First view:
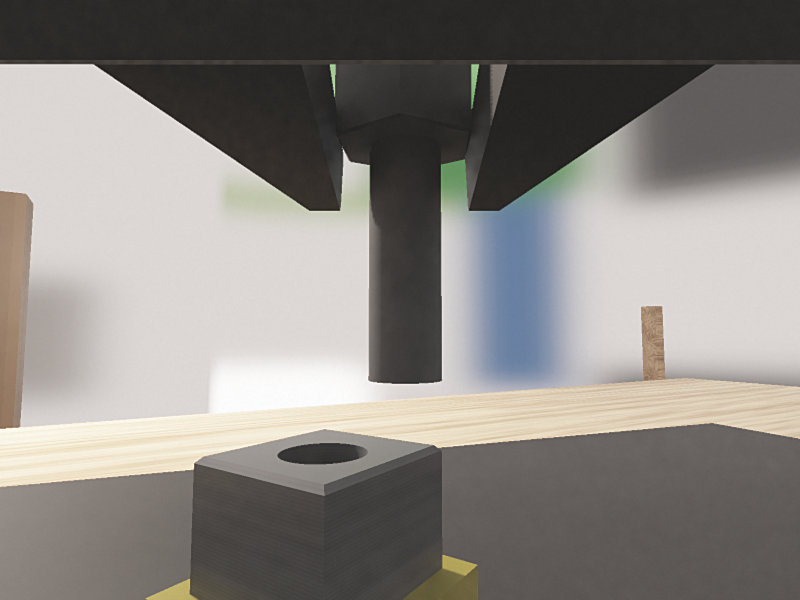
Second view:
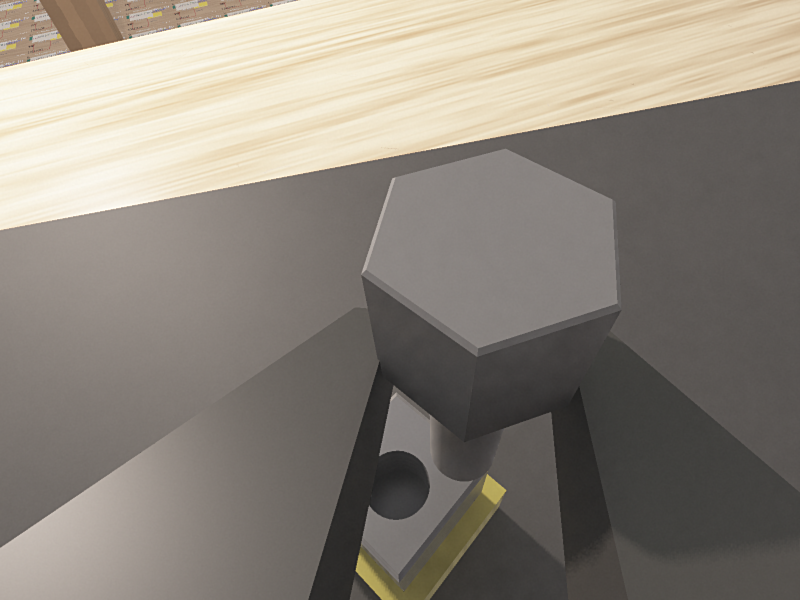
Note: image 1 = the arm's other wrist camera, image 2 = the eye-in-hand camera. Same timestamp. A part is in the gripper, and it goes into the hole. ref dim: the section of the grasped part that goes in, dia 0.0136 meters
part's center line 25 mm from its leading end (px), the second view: [469, 400]
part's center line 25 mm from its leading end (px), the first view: [405, 245]
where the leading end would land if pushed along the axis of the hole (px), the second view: [460, 464]

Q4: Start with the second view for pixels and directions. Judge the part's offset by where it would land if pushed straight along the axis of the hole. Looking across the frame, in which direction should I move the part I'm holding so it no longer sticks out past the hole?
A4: To the left.

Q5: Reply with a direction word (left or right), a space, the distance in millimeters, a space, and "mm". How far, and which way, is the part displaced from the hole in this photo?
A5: right 14.6 mm
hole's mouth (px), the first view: [323, 452]

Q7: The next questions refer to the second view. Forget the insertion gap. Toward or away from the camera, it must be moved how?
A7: Toward the camera

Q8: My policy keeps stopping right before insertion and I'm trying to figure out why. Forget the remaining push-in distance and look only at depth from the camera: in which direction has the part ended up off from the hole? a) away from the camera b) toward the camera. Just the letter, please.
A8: a
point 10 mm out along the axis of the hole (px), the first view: [324, 393]
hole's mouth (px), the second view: [396, 483]
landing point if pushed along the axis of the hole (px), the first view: [405, 444]
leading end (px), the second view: [462, 448]
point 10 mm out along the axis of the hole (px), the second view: [393, 471]

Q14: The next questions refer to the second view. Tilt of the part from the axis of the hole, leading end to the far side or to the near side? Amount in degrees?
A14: 0°
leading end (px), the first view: [405, 380]
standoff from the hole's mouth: 11.6 mm
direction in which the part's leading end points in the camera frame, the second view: [0.05, 0.58, 0.81]

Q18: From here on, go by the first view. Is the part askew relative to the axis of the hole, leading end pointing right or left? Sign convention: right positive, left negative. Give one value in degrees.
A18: 0
